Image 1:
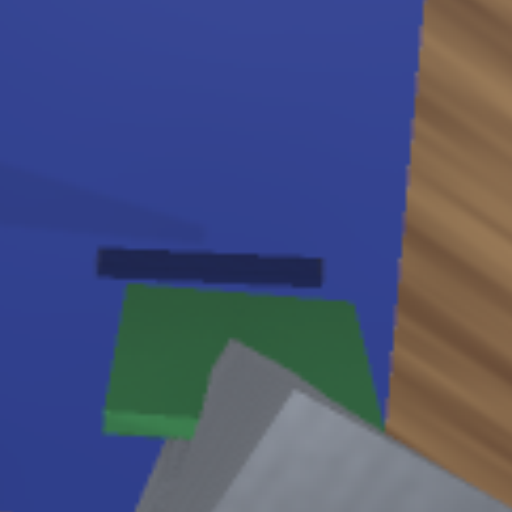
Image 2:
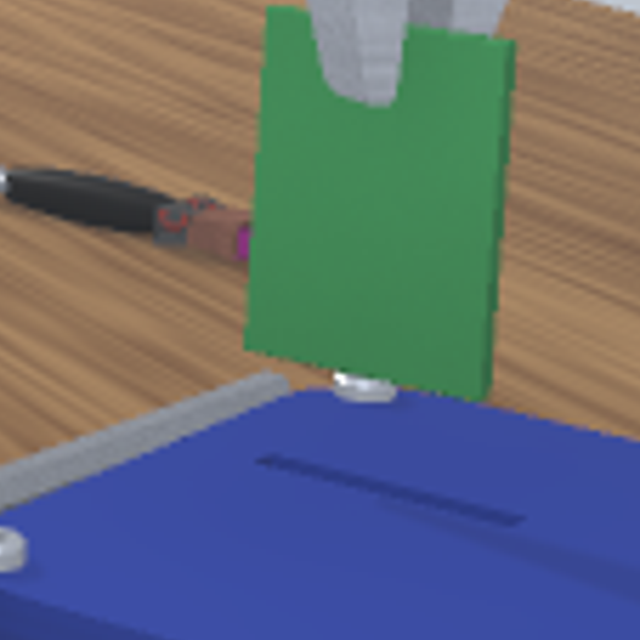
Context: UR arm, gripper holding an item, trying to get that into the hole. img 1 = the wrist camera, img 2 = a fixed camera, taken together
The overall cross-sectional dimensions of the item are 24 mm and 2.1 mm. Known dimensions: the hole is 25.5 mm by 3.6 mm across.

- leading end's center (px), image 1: [239, 301]
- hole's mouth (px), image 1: [210, 267]
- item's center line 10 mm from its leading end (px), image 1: [241, 336]
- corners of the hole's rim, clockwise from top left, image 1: [96, 247], [324, 258], [322, 288], [95, 277]
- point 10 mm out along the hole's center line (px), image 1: [207, 299]
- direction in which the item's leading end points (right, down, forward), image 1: [-0.03, -0.34, 0.94]
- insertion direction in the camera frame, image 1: [-0.01, -0.34, 0.94]
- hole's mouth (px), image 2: [388, 489]
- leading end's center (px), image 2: [364, 374]
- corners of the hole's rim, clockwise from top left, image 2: [253, 462], [271, 454], [528, 518], [511, 527]
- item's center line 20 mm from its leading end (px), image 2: [379, 155]
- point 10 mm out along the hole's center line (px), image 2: [397, 381]
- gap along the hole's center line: 9.9 mm
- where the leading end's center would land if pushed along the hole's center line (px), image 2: [354, 481]
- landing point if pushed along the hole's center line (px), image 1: [240, 269]
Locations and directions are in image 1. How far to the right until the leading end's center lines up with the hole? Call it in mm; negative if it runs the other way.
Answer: -3.4
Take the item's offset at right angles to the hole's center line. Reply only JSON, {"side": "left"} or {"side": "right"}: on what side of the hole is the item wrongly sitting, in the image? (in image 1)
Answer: {"side": "right"}
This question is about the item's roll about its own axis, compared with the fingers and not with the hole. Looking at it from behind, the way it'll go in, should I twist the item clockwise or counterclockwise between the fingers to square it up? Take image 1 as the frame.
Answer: clockwise
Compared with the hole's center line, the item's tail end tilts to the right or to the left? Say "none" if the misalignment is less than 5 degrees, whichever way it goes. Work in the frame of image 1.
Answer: none
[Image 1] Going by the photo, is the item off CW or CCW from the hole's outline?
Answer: It's off 3° CW.
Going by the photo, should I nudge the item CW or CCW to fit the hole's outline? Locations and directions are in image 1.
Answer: Nudge it 3° CCW.
